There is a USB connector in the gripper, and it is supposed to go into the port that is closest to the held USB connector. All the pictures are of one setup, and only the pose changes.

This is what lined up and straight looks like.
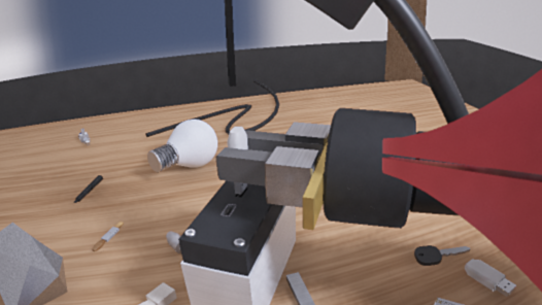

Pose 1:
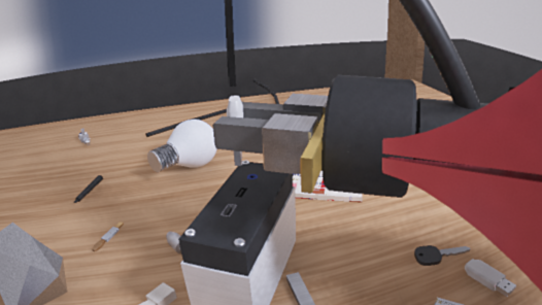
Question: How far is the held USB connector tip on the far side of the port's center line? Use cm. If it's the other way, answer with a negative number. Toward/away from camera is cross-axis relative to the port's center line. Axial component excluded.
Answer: 0.37
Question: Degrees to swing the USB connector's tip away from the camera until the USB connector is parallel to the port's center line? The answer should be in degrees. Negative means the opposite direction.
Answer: 0
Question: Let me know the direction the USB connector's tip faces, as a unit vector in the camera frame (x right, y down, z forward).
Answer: [0.01, 0.93, 0.36]

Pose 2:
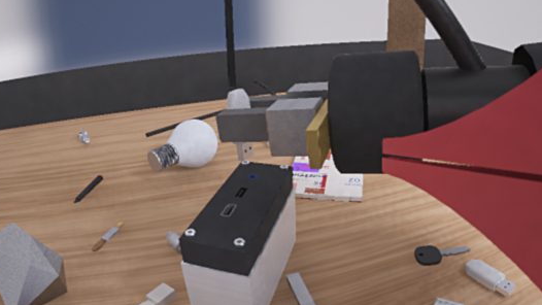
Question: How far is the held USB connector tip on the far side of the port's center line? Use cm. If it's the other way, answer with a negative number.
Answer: -0.24
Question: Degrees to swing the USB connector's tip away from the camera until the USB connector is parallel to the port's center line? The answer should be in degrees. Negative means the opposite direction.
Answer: 5
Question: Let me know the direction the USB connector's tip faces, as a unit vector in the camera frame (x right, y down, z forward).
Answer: [0.11, 0.95, 0.29]

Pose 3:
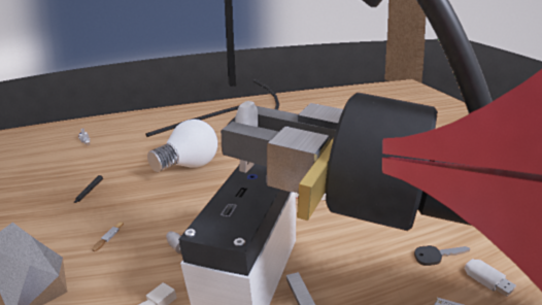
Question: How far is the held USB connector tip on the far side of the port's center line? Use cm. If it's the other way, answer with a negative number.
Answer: -0.50
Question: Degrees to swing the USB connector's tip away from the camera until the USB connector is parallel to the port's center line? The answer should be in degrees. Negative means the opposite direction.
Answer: -3
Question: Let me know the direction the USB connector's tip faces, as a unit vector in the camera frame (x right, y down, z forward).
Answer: [-0.05, 0.91, 0.41]

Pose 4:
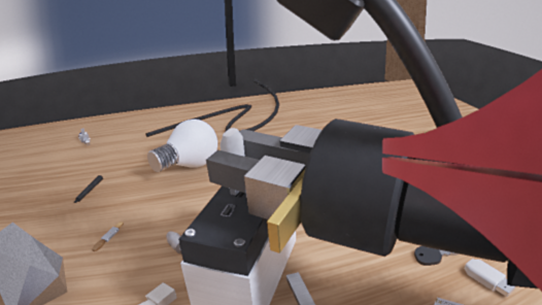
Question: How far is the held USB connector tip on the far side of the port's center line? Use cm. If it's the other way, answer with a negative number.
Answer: -0.20
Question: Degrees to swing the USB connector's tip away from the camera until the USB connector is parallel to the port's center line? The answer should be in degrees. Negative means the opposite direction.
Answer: -5
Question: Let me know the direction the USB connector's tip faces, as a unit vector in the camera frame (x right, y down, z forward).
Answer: [0.03, 0.89, 0.45]

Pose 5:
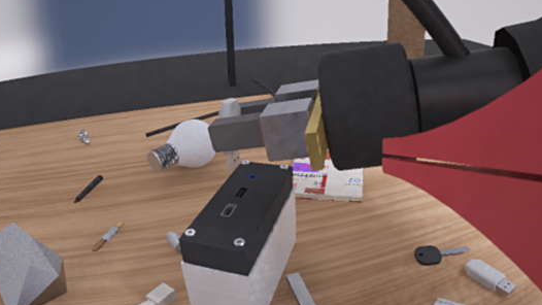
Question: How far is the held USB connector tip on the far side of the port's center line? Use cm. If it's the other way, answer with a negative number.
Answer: -0.43
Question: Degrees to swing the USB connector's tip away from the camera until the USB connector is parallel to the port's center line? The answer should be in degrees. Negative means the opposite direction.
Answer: 3
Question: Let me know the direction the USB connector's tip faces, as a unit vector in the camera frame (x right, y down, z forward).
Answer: [0.01, 0.95, 0.32]

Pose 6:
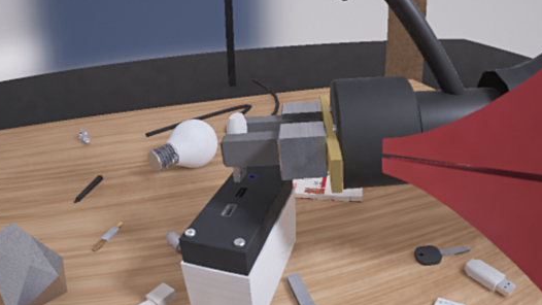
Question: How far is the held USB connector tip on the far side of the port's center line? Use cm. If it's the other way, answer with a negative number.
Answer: 0.00
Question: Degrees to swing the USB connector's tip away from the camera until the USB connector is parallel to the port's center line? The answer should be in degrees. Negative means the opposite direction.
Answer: 0
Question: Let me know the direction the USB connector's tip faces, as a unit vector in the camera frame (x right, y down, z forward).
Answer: [0.01, 0.93, 0.37]
